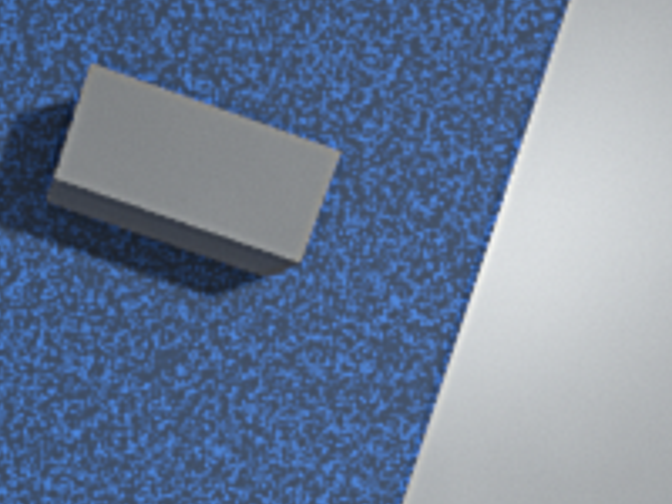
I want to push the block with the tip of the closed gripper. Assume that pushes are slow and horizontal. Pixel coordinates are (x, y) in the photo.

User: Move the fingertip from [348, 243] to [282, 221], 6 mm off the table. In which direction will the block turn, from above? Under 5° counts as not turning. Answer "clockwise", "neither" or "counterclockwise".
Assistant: neither
